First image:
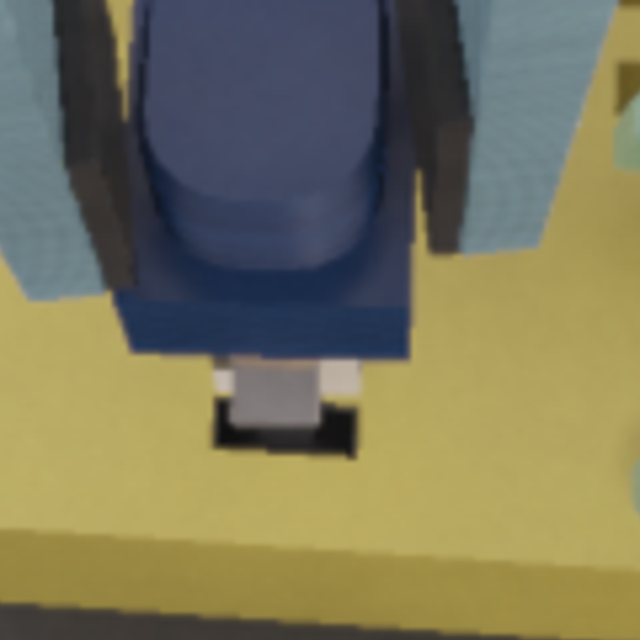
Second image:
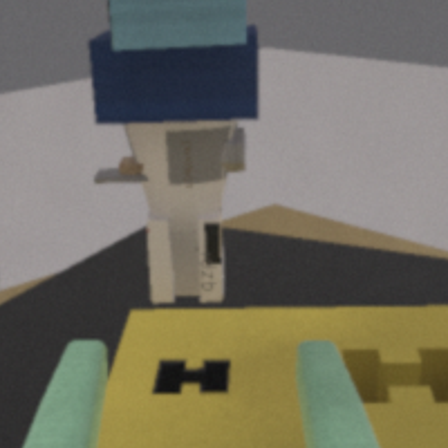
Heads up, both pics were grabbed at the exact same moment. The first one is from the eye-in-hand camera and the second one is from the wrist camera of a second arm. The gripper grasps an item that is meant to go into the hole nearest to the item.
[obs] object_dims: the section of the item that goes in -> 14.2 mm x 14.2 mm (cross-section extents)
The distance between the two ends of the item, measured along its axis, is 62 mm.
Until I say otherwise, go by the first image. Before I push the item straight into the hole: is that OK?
No. Tilt the item's top 3 degrees right, pivoting on its leading end. Then slide it straight in.

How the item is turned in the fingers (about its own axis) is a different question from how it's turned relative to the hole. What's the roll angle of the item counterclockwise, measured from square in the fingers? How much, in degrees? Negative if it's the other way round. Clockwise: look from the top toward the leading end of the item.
-8
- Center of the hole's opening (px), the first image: (288, 384)
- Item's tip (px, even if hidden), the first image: (291, 327)
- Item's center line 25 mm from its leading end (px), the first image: (281, 240)
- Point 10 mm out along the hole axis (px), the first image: (290, 357)
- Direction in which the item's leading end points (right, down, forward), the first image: [0.02, 0.33, 0.94]
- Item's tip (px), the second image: (188, 291)
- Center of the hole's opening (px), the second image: (192, 375)
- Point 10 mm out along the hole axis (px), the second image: (190, 334)
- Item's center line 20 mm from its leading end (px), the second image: (184, 195)
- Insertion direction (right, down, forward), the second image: [0.04, 0.88, 0.47]
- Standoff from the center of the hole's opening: 19.9 mm
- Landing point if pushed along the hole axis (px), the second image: (193, 375)
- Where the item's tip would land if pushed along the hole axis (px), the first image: (288, 383)
